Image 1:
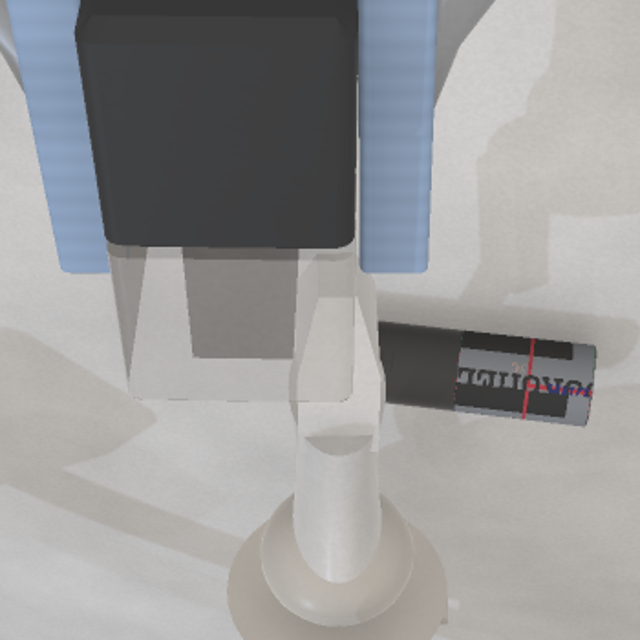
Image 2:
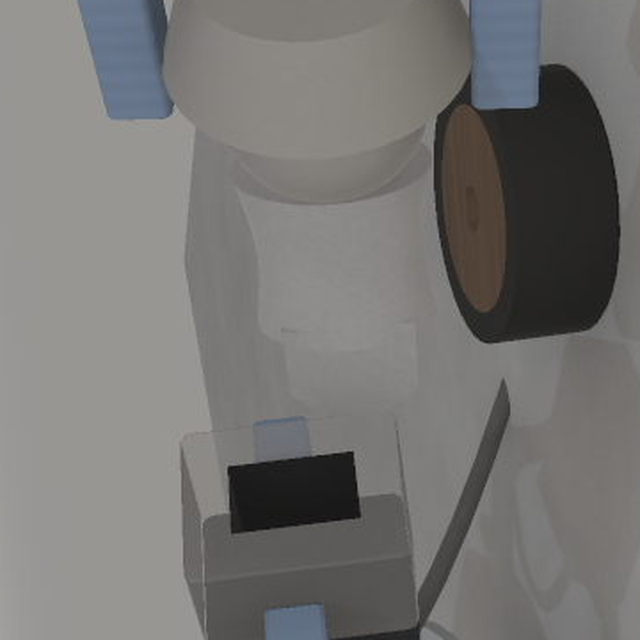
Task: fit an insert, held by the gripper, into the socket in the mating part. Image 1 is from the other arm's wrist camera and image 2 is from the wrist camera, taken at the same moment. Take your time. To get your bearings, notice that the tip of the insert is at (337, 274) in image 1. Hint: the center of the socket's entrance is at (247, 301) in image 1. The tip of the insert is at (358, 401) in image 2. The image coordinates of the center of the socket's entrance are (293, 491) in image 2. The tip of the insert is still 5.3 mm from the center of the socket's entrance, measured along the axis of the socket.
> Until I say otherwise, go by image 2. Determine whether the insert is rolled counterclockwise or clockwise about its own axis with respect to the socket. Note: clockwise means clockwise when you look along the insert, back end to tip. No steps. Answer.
clockwise
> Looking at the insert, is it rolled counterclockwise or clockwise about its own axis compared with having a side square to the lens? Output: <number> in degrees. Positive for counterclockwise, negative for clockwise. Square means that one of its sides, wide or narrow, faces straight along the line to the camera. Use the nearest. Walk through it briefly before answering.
Across its tip, its midline runs from (331, 403) to (385, 399)
Square to the camera, that would run from (331, 404) to (385, 398)
So it's rolled about 2° clockwise
=> -2
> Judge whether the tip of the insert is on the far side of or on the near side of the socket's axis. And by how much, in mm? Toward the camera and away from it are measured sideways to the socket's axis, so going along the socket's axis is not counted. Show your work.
Image 2: tip at (358, 401), socket at (293, 491)
Image 1: tip at (337, 274), socket at (247, 301)
Let g be the gap along the axis, d the offset away from image 2's camera, and s the offset to the right in image 2
s ≈ 10.2 mm
In image 2 it looks 10.1 mm out along the axis: 0.54 g + 0.84 d - 0.04 s = 10.1
In image 1 it looks -2.4 mm out along the axis: 0.71 g + 0.1 d - 0.7 s = -2.4
Solving: g = 5.4 mm, d = 9.0 mm
=> far side, 9.0 mm
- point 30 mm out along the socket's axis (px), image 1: (258, 476)
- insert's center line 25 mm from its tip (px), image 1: (337, 418)
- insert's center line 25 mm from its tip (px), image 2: (344, 280)
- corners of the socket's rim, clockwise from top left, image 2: (227, 466), (353, 451), (361, 518), (230, 534)
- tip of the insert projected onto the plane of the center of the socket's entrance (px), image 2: (360, 424)
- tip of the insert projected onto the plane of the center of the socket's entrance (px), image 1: (337, 240)
